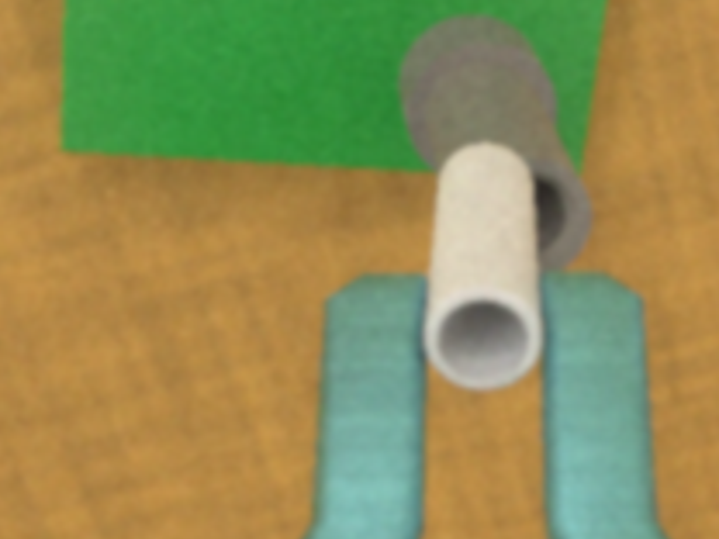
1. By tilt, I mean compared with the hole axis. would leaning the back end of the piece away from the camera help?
yes
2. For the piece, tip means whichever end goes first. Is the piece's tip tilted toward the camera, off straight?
No.
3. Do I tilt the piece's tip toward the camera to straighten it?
Yes.
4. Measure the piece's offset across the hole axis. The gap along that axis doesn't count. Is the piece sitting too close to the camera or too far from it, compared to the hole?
Too close
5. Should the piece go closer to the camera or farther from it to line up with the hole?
Farther
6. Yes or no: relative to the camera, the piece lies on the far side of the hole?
No
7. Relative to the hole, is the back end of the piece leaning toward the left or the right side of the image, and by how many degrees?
Toward the left side, 8 degrees
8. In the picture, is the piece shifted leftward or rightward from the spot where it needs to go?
It's shifted leftward.
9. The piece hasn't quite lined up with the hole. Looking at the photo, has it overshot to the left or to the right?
It has overshot to the left.
